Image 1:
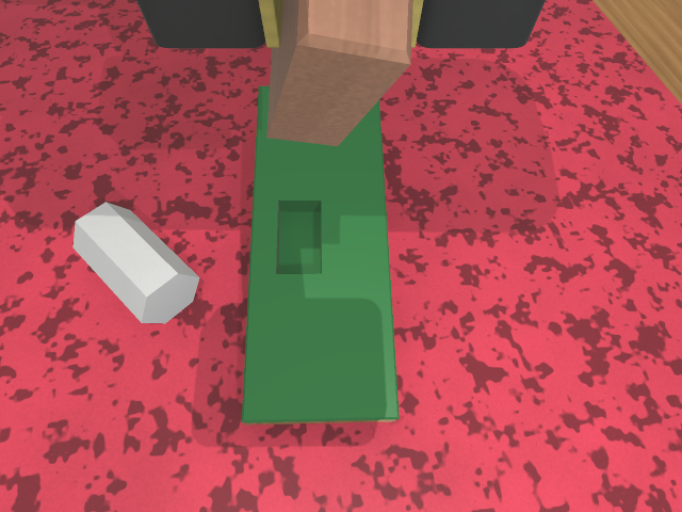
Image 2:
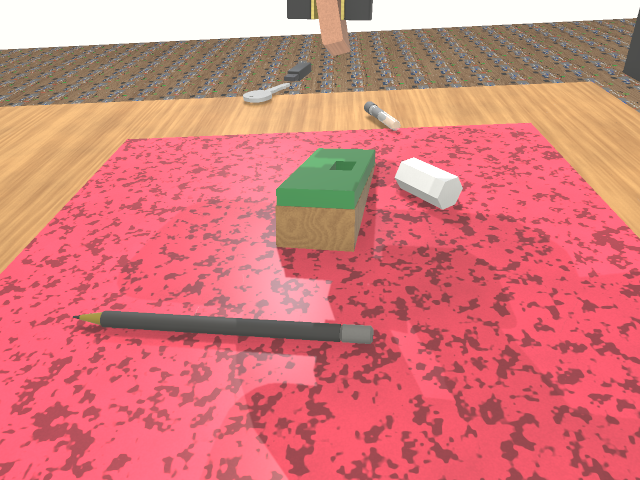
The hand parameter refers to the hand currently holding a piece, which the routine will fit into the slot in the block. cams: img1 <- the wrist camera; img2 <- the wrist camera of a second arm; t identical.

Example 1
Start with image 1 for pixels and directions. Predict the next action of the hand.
Tilt the piece's back end 10.4° left and 18.9° farther from the camera, pivoting on its leading end. Shift the piece 0.0036 m left. Then slide it straight in.
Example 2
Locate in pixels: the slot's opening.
[299, 236]
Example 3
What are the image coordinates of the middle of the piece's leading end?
[305, 76]
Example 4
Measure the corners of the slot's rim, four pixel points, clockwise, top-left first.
[278, 200], [321, 200], [321, 273], [276, 274]
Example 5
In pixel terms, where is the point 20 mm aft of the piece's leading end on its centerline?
[335, 4]
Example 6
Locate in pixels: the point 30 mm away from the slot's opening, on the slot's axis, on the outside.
[294, 184]
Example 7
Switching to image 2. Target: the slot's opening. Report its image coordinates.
[343, 165]
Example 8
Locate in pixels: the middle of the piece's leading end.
[337, 48]
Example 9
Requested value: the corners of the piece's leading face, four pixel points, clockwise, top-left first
[324, 45], [341, 40], [349, 52], [332, 56]
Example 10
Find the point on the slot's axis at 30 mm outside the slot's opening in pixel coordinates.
[343, 114]
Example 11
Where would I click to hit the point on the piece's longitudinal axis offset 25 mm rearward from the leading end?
[330, 3]
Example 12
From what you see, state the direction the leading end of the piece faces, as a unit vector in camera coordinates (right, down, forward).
[0.15, 0.99, 0.02]
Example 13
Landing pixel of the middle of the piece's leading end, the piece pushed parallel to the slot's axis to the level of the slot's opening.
[337, 165]
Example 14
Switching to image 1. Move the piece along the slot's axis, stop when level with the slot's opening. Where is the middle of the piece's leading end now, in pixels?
[311, 236]
